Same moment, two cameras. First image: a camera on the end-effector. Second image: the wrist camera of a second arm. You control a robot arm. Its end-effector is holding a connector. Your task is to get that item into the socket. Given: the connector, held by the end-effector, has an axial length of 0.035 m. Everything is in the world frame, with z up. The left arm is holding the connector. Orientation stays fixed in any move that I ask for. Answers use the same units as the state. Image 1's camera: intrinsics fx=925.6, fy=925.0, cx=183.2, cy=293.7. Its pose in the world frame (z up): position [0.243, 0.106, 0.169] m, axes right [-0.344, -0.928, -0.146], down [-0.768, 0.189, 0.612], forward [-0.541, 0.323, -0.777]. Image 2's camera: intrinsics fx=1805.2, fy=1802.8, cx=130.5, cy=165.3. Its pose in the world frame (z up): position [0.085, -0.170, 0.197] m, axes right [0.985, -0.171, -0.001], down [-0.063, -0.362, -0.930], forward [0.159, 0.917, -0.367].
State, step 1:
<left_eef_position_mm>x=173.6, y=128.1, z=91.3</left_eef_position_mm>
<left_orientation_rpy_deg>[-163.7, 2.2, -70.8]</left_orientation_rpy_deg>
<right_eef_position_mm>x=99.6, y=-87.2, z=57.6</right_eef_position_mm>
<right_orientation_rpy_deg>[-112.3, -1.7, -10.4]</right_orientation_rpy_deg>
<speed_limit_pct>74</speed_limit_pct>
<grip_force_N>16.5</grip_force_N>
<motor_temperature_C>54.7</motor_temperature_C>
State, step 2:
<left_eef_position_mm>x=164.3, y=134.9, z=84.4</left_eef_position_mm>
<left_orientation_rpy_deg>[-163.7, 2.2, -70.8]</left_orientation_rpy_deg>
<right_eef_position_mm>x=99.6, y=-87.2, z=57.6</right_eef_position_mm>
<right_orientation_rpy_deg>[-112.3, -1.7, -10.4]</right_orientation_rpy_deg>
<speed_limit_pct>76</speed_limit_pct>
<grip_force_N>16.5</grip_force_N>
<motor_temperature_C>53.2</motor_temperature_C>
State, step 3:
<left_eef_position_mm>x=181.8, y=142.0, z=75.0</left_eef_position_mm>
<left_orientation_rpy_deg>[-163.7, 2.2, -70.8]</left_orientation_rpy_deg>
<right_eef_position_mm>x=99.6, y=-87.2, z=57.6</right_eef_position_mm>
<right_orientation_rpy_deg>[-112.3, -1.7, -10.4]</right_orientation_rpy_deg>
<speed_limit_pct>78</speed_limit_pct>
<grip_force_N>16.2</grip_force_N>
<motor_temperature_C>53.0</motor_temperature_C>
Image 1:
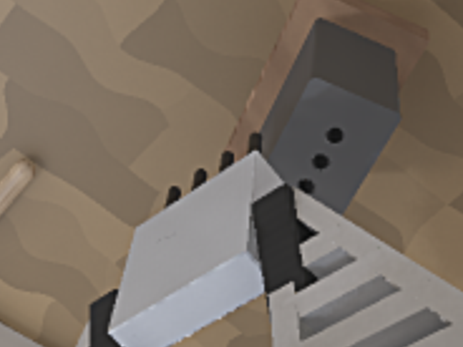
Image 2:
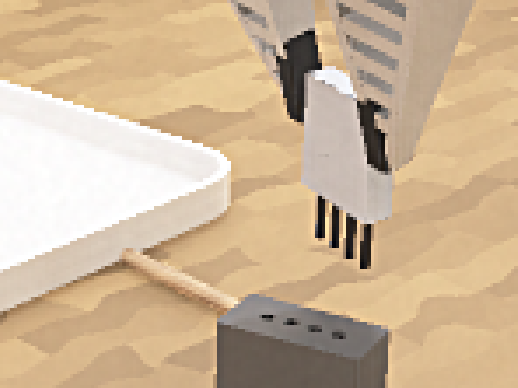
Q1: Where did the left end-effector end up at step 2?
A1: x=164.3, y=134.9, z=84.4

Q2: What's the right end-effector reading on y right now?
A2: -87.2
